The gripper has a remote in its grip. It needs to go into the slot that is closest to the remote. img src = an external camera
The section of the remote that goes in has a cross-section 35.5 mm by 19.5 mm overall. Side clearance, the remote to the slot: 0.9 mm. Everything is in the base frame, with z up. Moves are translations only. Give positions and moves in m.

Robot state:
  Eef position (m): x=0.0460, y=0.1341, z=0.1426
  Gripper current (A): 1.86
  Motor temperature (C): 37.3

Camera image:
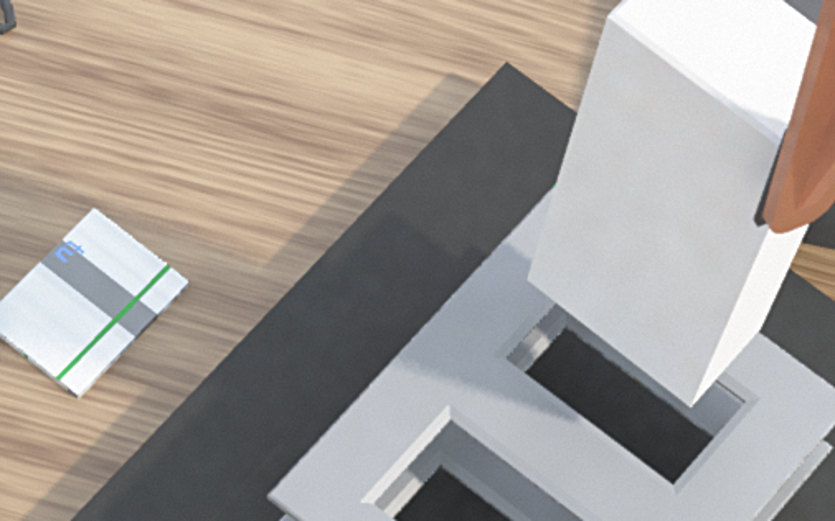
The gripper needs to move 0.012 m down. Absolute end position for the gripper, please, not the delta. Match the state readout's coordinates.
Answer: x=0.0460, y=0.1341, z=0.1306
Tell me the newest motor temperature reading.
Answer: 37.3 C
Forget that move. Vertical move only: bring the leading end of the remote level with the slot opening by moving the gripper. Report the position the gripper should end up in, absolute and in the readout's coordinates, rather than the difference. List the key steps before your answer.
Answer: Now at x=0.0460, y=0.1341, z=0.1426
Move by x=0.0000, y=0.0000, z=-0.0206
x: 0.0460 + 0.0000 = 0.0460
y: 0.1341 + 0.0000 = 0.1341
z: 0.1426 - 0.0206 = 0.1220
So: x=0.0460, y=0.1341, z=0.1220
